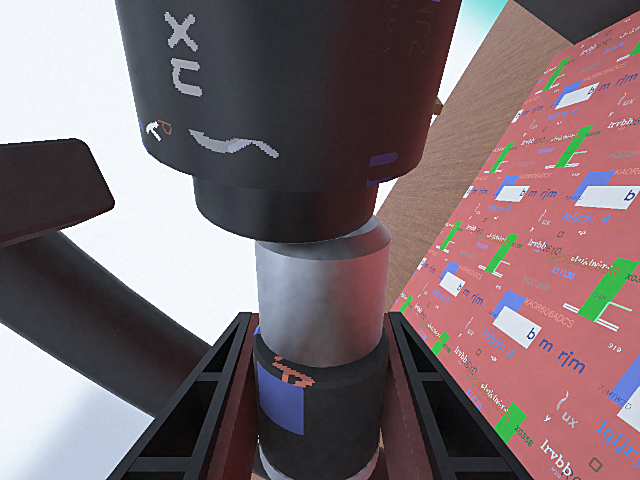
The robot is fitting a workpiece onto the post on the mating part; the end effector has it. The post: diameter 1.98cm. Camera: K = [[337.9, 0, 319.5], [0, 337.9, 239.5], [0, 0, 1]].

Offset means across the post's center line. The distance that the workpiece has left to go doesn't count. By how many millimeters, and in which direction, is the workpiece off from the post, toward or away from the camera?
2.1 mm away from the camera

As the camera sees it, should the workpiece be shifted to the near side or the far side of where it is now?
the near side

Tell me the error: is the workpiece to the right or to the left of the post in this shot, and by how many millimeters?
To the left, 5.1 millimeters

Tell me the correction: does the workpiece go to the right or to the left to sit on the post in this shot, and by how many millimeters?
To the right, 5.1 millimeters

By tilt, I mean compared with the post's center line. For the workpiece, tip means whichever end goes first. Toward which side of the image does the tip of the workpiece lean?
Left

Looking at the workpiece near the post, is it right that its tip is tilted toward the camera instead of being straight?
No

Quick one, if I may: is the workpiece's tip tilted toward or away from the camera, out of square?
Away

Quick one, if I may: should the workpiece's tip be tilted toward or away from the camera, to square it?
Toward
